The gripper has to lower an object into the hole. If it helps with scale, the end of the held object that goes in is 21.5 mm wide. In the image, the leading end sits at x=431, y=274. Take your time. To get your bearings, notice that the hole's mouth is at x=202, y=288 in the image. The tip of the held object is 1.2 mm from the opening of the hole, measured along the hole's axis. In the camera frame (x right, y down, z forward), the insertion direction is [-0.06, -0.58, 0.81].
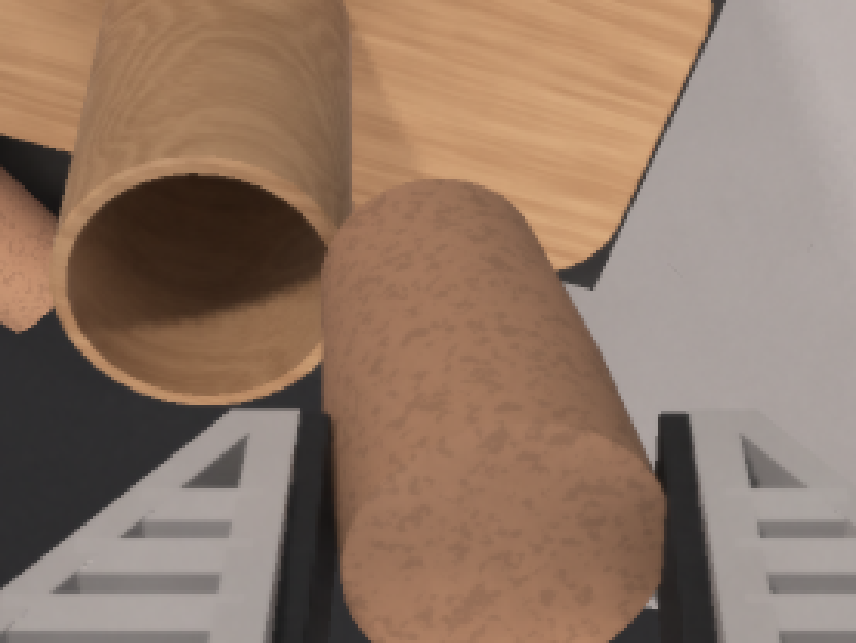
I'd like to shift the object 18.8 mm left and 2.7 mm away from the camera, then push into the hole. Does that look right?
No. Swing the object's tail end 6.2 degrees left, pivoting on its leading end. Then make that move, and slide it straight in.
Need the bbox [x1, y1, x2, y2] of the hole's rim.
[66, 174, 336, 394]
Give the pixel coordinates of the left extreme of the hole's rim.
x=66, y=286
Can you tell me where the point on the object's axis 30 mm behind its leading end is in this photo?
x=493, y=503
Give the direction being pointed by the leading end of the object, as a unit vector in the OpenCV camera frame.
[-0.17, -0.55, 0.81]
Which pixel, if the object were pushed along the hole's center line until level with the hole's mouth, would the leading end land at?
x=431, y=266
